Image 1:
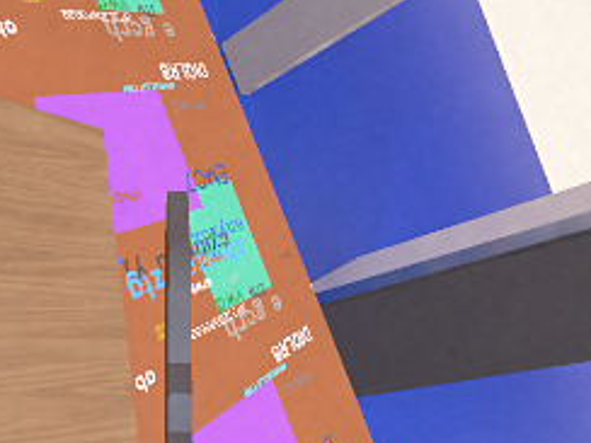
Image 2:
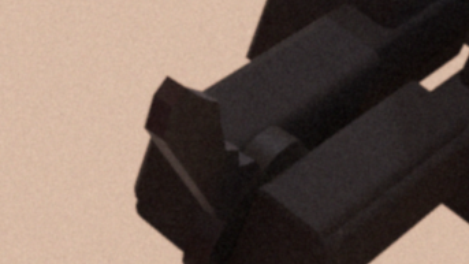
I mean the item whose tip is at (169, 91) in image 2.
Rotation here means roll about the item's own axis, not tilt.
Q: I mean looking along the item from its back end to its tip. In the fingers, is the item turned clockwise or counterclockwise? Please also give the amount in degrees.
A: Clockwise, 5.2°
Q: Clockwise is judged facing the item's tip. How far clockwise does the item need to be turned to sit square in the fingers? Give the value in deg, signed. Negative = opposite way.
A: 5.2
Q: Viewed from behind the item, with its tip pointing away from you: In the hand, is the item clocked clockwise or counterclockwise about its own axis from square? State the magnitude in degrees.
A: Clockwise, 5.2°
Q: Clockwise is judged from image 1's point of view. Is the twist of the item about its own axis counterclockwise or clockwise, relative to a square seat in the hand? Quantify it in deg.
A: Clockwise, 5.2°
